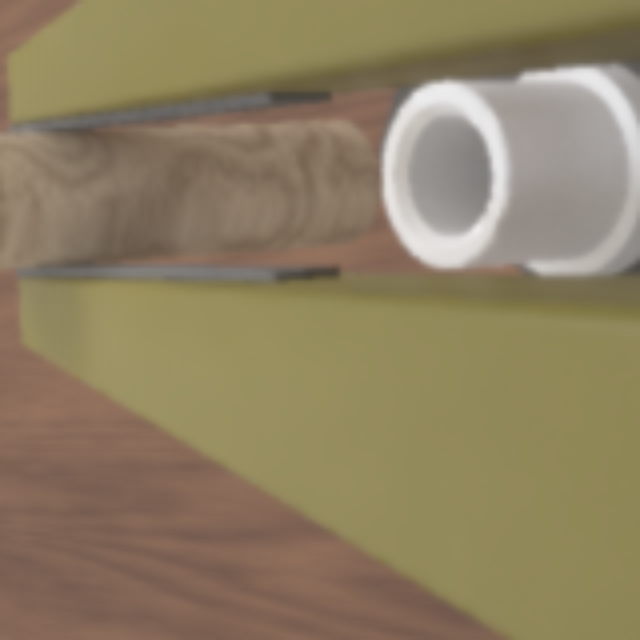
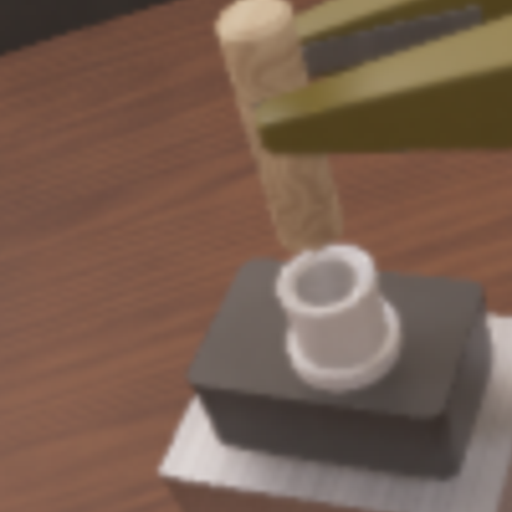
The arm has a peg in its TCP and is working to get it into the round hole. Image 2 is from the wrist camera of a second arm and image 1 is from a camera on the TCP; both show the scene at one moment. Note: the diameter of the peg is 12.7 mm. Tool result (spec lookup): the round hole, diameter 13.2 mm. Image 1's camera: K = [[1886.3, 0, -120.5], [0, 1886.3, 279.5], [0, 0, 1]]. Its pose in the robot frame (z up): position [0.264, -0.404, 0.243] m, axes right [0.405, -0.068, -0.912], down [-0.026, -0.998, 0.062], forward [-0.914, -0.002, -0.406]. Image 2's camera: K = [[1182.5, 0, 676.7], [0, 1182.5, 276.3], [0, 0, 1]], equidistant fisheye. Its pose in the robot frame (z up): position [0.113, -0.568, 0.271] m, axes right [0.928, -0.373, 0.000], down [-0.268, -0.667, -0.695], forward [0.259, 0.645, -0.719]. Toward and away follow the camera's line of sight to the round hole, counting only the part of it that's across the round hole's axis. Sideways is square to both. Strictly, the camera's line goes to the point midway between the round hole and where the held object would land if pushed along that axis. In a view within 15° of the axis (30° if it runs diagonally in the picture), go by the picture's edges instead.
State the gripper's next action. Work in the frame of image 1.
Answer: It's lined up and straight, so push it straight in.
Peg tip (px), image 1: [349, 182]
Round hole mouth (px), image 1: [441, 176]
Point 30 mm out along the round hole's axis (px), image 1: [199, 188]
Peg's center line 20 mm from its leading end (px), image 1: [183, 191]
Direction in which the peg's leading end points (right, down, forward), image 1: [0.91, -0.07, 0.41]
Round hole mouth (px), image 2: [325, 278]
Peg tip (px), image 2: [313, 235]
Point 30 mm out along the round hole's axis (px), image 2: [292, 162]
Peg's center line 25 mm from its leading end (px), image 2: [284, 133]
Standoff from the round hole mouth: 11.9 mm
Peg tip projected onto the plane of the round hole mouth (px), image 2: [326, 278]
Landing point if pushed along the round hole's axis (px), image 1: [441, 177]
